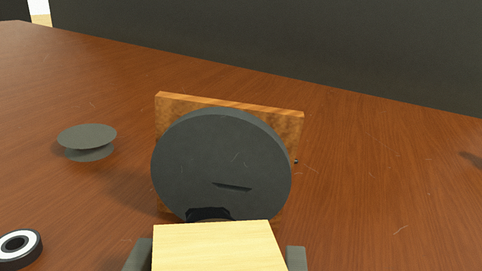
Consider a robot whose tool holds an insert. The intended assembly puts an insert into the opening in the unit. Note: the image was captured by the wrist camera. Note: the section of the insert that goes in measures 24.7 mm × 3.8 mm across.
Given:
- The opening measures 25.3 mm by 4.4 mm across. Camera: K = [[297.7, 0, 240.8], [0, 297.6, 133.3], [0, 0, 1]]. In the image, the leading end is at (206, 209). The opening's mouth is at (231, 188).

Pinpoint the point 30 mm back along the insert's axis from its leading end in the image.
(213, 252)
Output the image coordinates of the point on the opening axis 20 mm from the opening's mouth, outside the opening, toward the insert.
(227, 209)
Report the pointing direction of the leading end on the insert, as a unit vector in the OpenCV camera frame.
[-0.22, -0.47, 0.85]
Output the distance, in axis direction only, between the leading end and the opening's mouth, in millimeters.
20 mm
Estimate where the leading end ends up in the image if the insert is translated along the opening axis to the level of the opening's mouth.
(212, 188)
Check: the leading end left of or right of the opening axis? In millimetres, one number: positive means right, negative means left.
-11
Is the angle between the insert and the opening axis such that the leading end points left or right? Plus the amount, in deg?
left, 18 deg
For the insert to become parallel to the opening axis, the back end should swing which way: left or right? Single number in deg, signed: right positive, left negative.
-18
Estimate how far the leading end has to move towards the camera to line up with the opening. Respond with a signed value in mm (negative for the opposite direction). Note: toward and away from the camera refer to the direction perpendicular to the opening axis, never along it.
+3
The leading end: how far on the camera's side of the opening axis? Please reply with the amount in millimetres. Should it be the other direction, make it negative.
-3
